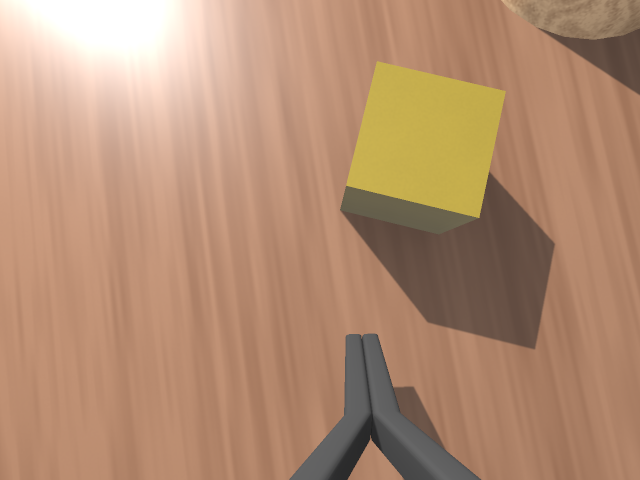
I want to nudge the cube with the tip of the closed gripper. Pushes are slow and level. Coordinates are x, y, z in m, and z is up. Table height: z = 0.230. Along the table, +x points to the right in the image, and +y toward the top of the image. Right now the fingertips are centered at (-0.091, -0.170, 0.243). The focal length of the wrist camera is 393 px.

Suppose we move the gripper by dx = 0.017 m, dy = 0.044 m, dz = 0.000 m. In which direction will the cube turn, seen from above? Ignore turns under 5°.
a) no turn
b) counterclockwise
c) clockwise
b
